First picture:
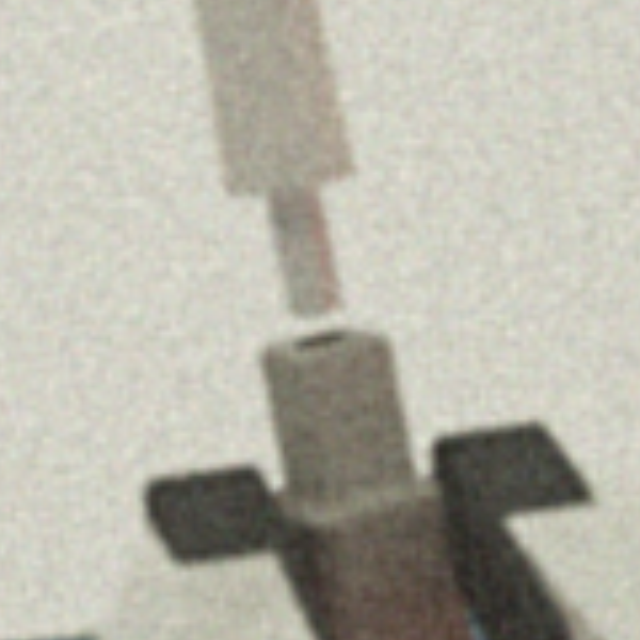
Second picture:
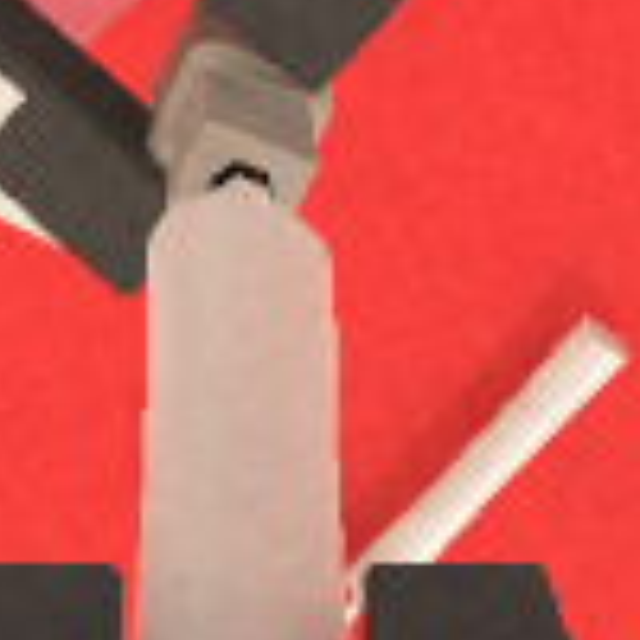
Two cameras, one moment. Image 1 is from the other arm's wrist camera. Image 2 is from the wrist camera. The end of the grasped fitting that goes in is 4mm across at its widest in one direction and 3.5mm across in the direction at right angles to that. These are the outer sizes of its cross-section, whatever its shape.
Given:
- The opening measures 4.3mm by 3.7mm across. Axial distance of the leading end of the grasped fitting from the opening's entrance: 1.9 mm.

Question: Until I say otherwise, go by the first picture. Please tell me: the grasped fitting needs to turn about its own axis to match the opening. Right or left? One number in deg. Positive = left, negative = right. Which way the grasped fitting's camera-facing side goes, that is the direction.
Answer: 0

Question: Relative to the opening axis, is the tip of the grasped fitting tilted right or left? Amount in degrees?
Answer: 0°
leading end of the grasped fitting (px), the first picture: (316, 313)
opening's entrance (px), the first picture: (322, 339)
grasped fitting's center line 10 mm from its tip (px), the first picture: (289, 174)
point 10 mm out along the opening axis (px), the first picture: (295, 200)
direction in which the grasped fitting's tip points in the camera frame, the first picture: [0.19, 0.98, 0.01]
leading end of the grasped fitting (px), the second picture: (240, 203)
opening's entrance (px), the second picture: (240, 192)
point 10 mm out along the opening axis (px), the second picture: (240, 259)
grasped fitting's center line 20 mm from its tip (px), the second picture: (241, 350)
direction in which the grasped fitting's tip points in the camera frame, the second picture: [0.00, -0.33, 0.94]
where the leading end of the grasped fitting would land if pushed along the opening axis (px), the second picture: (240, 191)
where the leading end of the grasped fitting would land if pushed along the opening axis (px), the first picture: (321, 339)

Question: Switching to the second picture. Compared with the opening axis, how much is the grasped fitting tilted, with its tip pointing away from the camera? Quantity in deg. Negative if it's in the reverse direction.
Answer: 0

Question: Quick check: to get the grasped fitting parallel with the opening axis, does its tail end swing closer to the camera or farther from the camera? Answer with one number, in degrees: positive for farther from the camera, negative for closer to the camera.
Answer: 0
